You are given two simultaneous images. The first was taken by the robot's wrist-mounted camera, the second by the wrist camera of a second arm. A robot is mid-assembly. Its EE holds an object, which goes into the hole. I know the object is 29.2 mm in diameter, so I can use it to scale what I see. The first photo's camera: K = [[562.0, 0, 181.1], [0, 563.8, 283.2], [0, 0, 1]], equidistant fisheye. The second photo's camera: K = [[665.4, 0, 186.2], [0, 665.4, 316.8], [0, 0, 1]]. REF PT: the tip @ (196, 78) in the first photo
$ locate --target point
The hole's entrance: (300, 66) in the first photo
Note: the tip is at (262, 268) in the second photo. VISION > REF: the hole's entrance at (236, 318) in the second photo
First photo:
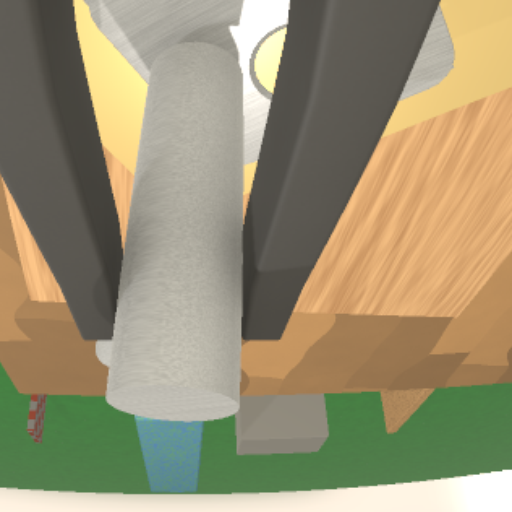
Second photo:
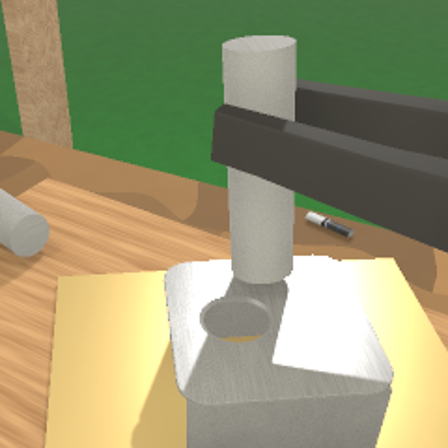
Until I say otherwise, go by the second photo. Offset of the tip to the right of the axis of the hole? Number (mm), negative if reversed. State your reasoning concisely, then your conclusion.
Tip at (262, 268), hole at (236, 318)
Gap along the axis ≈ 5.5 mm
Pushed straight in, it lands at (261, 277)
Its miss has a component of 21.0 px to the right
Scale that way ≈ 2.15 px/mm
Offset = 21.0 / 2.15 = 9.8 mm
Answer: +9.8
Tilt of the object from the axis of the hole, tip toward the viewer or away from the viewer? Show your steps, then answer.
Tip at (262, 268)
50 mm back along its center line: (260, 169)
If it were straight, that would be at (271, 174)
The difference has a component of 5.8 px away from the viewer
At about 1.09 px/mm, that's 5.8 / 1.09 = 5.3 mm
Its rear end leans asin(5.3 / 50) = 6° that way, so its tip points toward the viewer
Answer: Toward
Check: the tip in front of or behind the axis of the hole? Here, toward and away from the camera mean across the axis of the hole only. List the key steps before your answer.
The second photo: tip at (262, 268), hole at (236, 318)
The first photo: tip at (196, 78), hole at (300, 66)
Let g be the gap along the axis, d the offset away from the second photo's camera, and s the offset to the right in the second photo
s ≈ 9.8 mm
In the second photo it looks 24.9 mm out along the axis: 0.76 g + 0.64 d - 0.01 s = 24.9
In the first photo it looks -32.2 mm across the axis (right is positive): -1.0 d + 0.01 s = -32.2
Solving: g = 5.7 mm, d = 32.3 mm
Answer: Behind
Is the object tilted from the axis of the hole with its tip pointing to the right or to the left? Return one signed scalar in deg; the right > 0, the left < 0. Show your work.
Tip at (262, 268)
50 mm back along its center line: (260, 169)
If it were straight, that would be at (271, 174)
The difference has a component of 10.9 px to the left
At about 2.31 px/mm, that's 10.9 / 2.31 = 4.7 mm
Its rear end leans asin(4.7 / 50) = 5° that way, so its tip points to the right
Answer: +5
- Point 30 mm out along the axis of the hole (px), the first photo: (317, 123)
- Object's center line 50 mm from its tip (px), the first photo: (187, 206)
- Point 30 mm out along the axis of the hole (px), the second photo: (240, 264)
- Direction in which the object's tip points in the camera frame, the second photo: [0.08, 0.83, 0.55]
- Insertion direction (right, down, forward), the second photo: [0.00, 0.76, 0.65]
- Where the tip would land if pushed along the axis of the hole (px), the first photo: (196, 68)
